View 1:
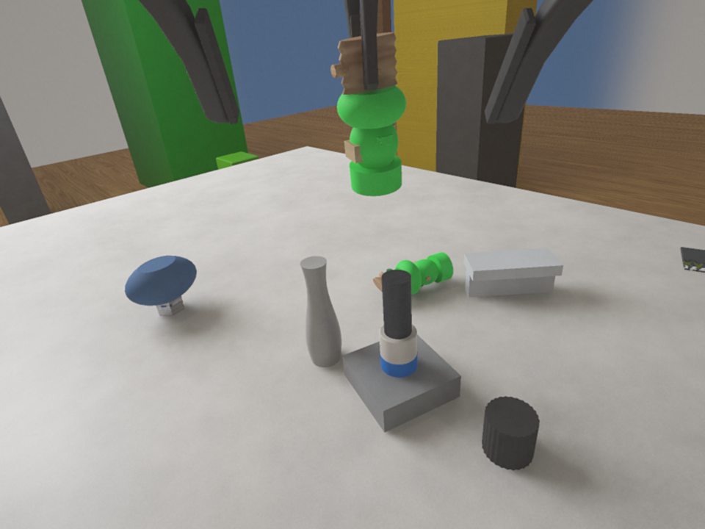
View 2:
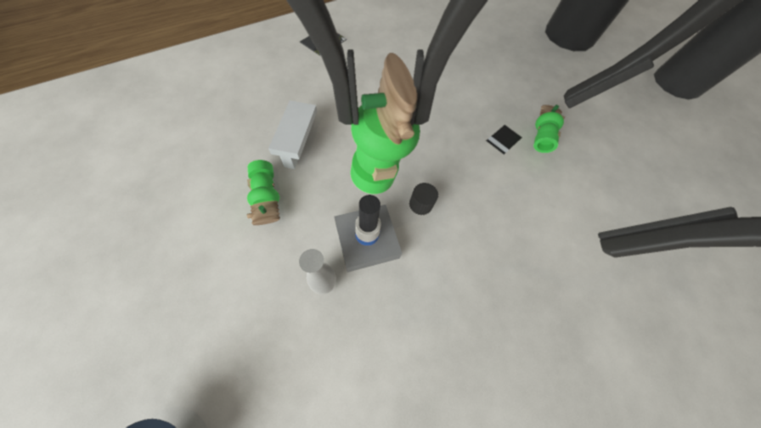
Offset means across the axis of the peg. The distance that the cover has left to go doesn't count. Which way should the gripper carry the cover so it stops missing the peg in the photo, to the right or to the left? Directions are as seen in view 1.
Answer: It should carry it to the right.
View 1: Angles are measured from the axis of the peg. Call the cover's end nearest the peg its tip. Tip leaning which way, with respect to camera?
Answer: Away from the camera.
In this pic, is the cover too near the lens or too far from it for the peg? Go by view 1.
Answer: Too near
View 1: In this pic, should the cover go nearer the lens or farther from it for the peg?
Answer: Farther
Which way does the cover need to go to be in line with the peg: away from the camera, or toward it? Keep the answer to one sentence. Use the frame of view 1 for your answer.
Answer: It needs to go away from the camera.
